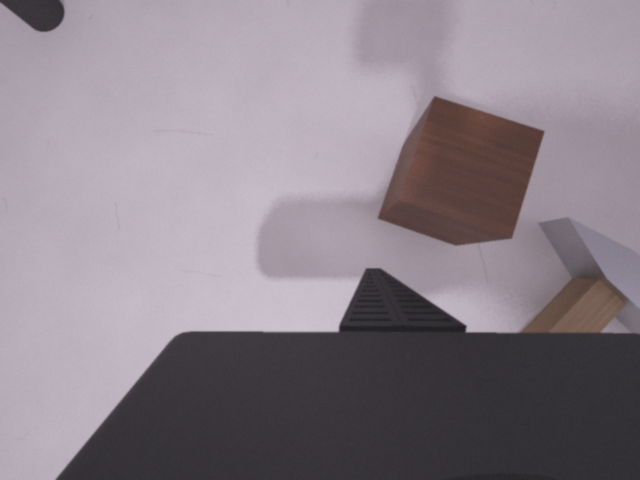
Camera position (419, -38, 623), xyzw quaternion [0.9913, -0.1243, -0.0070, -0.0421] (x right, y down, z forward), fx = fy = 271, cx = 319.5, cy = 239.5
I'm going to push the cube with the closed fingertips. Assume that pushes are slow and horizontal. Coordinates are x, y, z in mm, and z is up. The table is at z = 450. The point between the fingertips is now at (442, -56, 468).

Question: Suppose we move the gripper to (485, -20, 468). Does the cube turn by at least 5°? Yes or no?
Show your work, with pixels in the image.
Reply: The push goes from (372, 282) to (429, 202).
In the image, it goes mostly up.
The center of mass is at (446, 182). Projected to the push's height, it's at (440, 186).
The push's line passes through the center of mass.
Pushing up, through the center of mass, slides it with almost no turn.
Answer: No
